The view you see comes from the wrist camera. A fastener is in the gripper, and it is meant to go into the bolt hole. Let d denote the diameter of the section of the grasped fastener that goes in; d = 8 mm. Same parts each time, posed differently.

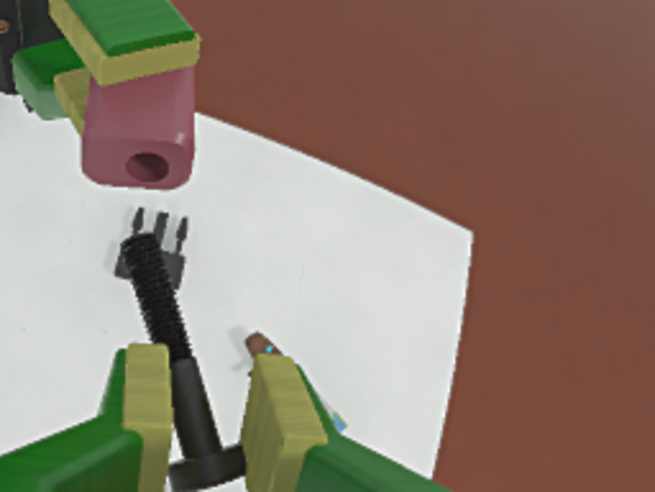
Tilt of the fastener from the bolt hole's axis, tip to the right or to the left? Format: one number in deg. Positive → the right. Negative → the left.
-20.5
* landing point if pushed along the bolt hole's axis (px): [140, 202]

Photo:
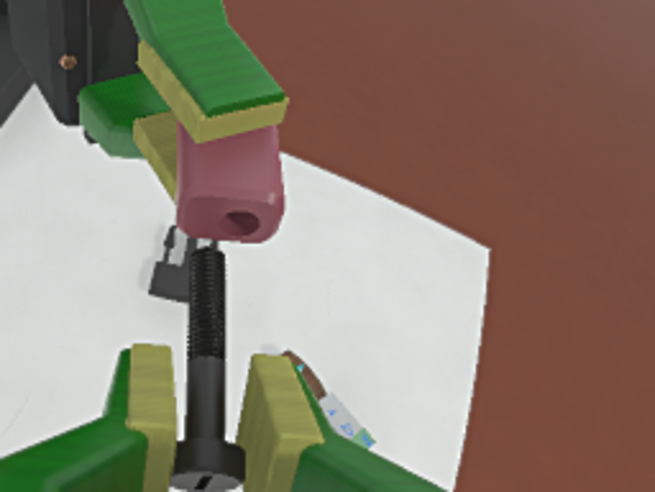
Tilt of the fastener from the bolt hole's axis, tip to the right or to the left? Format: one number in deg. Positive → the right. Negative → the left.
0.0
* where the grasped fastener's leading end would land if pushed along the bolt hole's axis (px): [207, 248]

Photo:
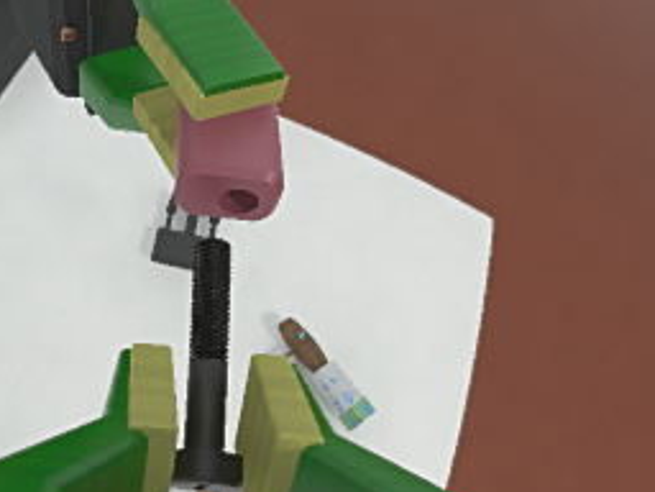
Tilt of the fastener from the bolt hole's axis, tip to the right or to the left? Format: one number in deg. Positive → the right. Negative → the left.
1.1
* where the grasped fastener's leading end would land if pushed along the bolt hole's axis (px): [212, 217]
